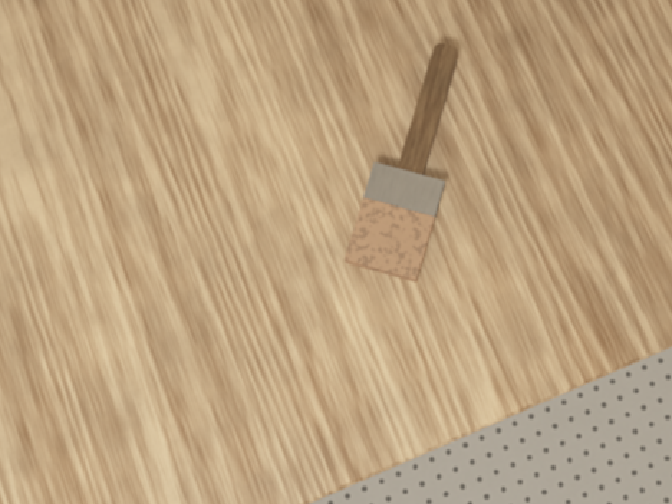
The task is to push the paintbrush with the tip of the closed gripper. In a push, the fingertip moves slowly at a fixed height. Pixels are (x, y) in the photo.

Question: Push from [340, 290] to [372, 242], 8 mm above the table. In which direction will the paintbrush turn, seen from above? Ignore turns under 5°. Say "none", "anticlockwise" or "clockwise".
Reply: none
